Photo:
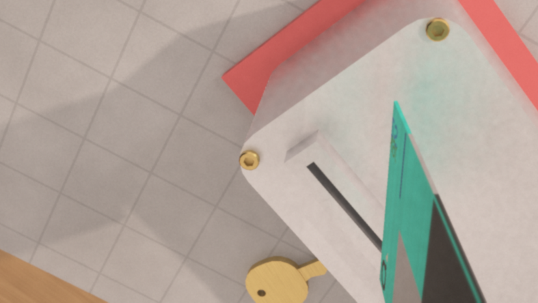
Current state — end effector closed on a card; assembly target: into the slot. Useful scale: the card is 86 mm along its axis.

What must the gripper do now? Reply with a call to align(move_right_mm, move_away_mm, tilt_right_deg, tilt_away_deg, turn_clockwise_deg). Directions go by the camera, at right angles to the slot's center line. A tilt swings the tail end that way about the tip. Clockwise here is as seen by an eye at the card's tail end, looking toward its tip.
align(-5.2, 19.4, -8, -1, -40)
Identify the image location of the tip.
(387, 195)
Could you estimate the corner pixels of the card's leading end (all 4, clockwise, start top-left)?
(393, 105), (396, 105), (382, 274), (379, 274)
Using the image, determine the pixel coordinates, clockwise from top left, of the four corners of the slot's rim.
(306, 166), (313, 161), (428, 294), (420, 298)
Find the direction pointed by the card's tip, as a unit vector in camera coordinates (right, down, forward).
[-0.01, -0.42, 0.91]
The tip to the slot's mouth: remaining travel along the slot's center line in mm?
11.4 mm
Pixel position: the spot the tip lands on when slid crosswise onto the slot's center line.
(369, 256)
